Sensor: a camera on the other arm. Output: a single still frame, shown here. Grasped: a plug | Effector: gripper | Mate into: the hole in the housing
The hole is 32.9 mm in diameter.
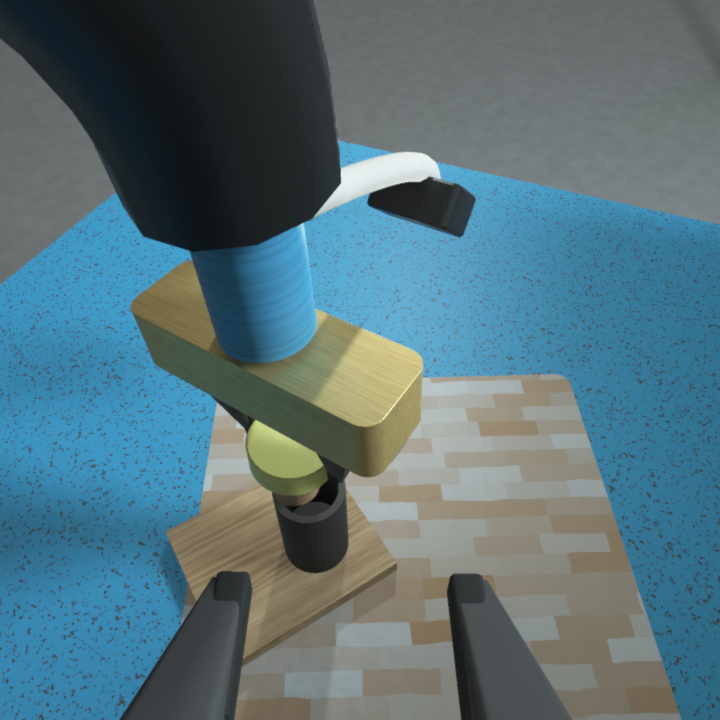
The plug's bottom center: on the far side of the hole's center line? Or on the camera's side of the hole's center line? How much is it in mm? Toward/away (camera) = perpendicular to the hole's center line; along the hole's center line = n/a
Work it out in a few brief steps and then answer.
Bottom at (295, 483), hole at (308, 489)
Gap along the axis ≈ 2.9 mm
Pushed straight in, it lands at (296, 486)
Its miss has a component of 4.8 px away from the camera
Scale that way ≈ 1.58 px/mm
Offset = 4.8 / 1.58 = 3.0 mm
Answer: Far side, 3.0 mm

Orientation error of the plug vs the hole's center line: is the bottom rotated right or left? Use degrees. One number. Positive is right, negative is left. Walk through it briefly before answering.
Bottom at (295, 483)
30 mm back along its center line: (293, 455)
If it were straight, that would be at (290, 453)
The difference has a component of 2.4 px right
At about 1.96 px/mm, that's 2.4 / 1.96 = 1.2 mm
Its back end leans asin(1.2 / 30) = 2° that way, so its bottom points left
Answer: -2

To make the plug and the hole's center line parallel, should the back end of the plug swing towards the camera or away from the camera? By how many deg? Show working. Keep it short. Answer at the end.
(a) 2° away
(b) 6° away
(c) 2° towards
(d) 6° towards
If it were straight, the plug would be seen about 31° from end-on
It's seen about 29° from end-on
Its back end leans 31 - 29 = 2° towards the camera, so its bottom points away from the camera
Answer: a

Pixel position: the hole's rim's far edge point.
(304, 464)

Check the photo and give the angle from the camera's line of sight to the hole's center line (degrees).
30°

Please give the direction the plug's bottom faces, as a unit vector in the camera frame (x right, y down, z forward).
[-0.04, 0.64, 0.76]
